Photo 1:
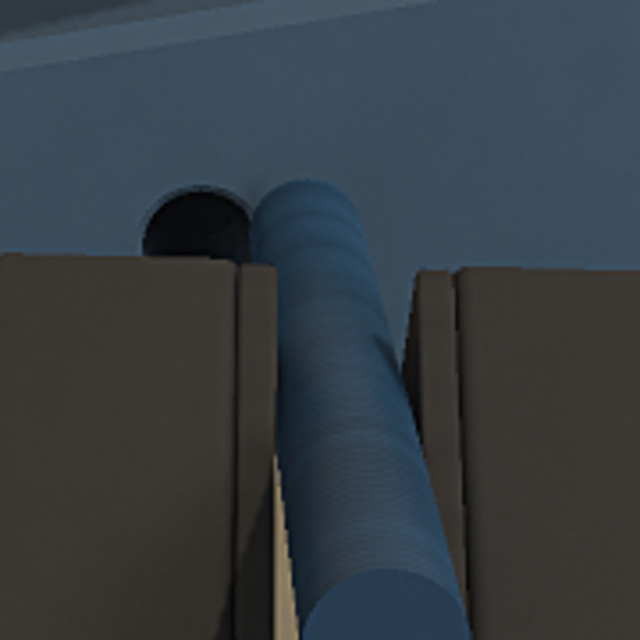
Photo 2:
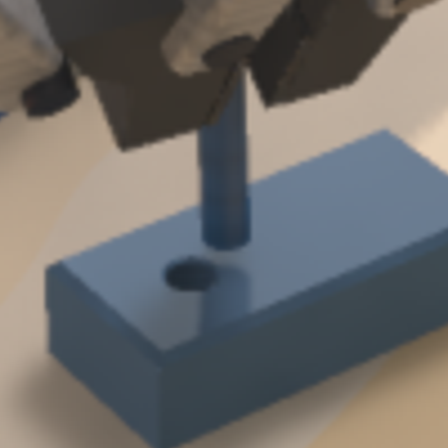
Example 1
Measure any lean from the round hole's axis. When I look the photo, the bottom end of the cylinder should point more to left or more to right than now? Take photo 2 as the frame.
left
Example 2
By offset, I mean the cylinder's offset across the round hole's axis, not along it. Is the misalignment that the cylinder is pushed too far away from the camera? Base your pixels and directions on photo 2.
Yes
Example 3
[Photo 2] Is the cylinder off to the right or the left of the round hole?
It's off to the right.
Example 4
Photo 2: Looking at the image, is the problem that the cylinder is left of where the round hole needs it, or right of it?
It's right of it.
